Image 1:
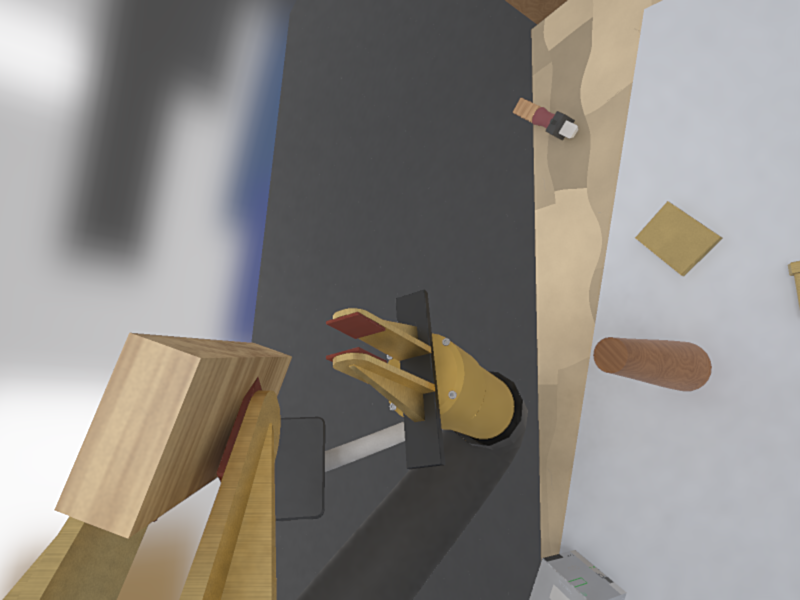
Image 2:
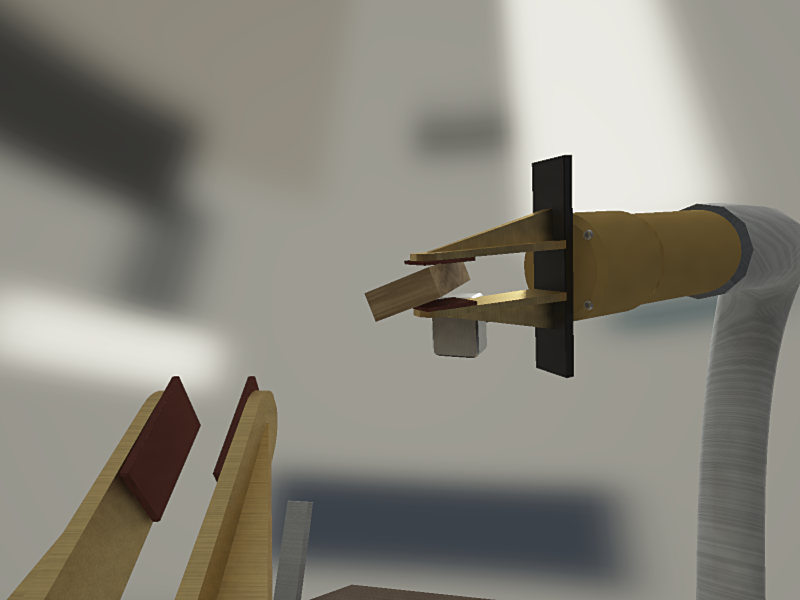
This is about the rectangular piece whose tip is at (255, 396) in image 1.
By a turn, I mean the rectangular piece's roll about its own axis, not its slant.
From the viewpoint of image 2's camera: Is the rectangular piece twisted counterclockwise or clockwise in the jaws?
counterclockwise
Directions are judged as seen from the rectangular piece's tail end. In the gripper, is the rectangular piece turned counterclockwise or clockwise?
clockwise
